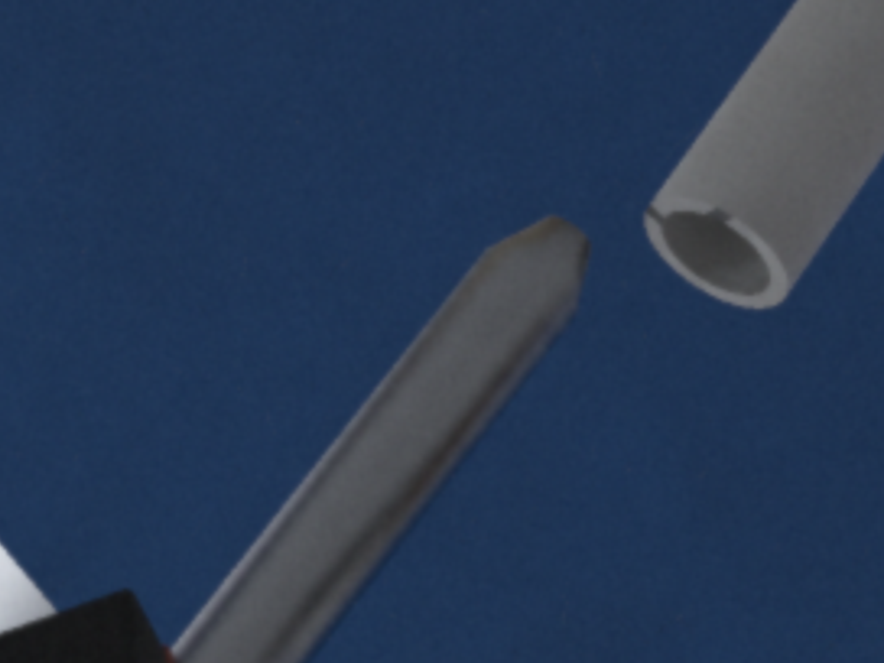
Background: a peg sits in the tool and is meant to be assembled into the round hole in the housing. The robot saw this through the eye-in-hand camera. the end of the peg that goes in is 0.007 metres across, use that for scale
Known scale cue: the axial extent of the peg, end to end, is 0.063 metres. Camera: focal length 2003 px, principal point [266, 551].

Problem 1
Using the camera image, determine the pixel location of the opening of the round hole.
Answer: [715, 253]

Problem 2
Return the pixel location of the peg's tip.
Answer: [568, 235]

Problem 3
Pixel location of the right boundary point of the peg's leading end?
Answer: [591, 251]

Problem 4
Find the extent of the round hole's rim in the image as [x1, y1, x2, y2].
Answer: [661, 210, 770, 295]

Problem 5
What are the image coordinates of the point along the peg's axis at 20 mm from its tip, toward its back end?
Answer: [375, 483]

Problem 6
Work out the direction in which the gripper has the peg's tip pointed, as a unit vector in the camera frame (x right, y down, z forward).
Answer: [0.61, -0.77, 0.19]

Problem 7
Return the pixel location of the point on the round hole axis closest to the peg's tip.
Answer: [672, 314]

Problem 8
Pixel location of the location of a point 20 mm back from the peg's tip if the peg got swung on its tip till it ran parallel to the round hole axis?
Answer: [385, 485]

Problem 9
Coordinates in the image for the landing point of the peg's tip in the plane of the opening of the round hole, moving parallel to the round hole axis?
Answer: [612, 175]

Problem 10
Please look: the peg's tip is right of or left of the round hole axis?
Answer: Left

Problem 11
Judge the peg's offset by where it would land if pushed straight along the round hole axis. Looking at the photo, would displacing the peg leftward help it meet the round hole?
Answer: No

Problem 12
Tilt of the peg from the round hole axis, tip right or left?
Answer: Right

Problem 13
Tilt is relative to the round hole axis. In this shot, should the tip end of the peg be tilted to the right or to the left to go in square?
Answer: It should be tilted to the left.

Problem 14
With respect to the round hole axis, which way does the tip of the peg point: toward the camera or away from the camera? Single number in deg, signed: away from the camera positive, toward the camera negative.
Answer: -2.5

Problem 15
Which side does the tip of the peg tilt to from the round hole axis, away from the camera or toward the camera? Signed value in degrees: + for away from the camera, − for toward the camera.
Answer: -2.5

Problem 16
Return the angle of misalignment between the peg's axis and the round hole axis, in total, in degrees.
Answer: 3.0
